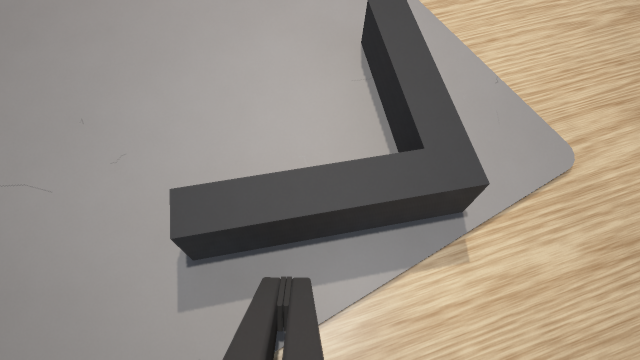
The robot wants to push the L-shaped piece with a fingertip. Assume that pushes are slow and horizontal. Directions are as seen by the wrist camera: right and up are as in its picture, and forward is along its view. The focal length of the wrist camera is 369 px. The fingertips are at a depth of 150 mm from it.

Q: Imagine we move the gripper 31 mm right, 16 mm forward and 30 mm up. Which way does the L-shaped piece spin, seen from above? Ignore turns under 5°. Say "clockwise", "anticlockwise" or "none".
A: none
